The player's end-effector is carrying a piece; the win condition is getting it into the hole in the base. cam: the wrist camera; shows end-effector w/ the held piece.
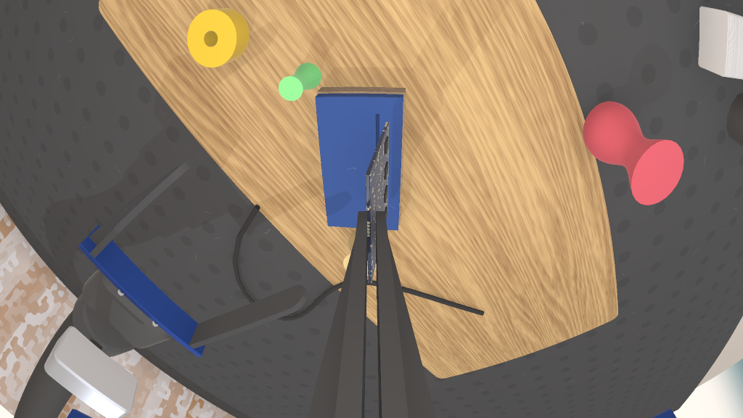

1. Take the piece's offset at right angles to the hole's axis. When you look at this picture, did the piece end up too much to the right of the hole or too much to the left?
right

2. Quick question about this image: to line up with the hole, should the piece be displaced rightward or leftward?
It should be displaced leftward.

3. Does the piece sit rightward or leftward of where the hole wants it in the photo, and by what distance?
Rightward, 6.1 mm

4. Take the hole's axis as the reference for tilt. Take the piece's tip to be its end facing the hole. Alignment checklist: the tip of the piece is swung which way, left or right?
right

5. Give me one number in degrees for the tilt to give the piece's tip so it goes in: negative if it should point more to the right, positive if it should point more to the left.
+3.3°
